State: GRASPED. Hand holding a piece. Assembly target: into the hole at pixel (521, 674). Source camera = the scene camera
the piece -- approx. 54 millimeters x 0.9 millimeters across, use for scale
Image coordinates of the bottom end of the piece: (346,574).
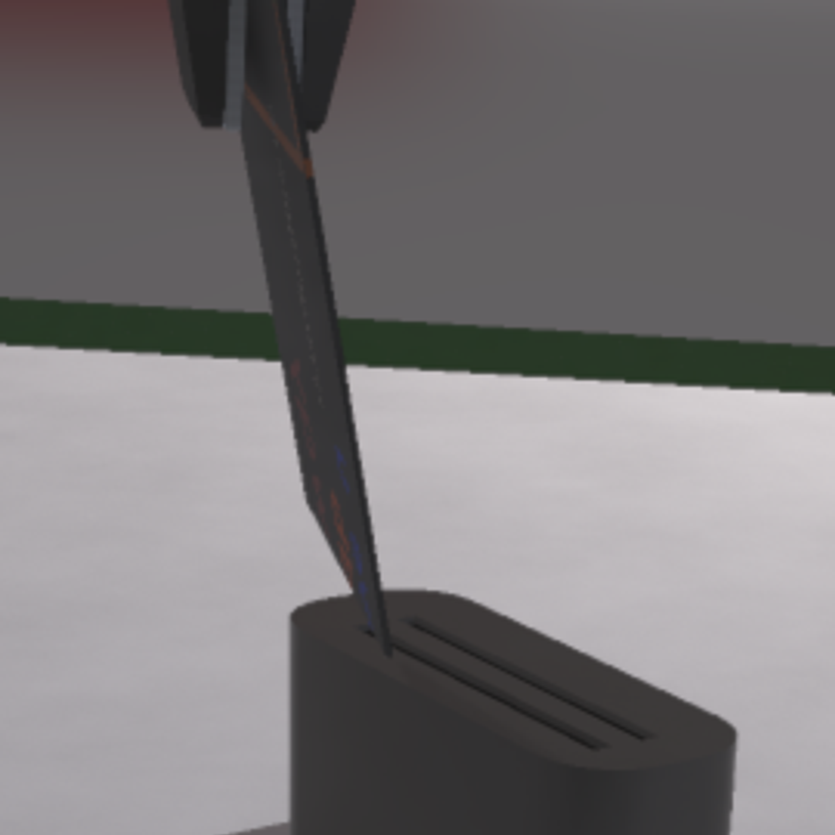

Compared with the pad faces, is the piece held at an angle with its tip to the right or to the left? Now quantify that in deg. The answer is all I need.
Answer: 12° right
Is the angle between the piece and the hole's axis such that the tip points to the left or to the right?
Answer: right
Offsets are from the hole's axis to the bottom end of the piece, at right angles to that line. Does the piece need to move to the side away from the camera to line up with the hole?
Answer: Yes
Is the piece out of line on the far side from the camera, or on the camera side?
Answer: On the camera side, 7.0 mm.
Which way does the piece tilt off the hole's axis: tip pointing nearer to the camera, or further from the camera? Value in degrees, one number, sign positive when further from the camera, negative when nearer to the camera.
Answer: 7
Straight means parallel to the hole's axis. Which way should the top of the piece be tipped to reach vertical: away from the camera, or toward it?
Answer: away
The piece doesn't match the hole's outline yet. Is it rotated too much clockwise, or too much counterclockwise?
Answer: It's rotated too much clockwise.
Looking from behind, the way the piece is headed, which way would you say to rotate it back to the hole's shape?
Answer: Counterclockwise.
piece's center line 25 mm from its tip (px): (314,386)
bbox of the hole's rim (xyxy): [407, 619, 648, 735]
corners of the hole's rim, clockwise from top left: (407,621), (416,619), (648,733), (638,735)
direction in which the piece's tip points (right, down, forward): [0.11, 0.85, 0.52]
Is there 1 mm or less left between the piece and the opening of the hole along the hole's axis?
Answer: no
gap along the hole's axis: 14.9 mm
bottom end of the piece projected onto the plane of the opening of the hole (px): (345,686)
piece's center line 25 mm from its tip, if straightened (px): (349,377)
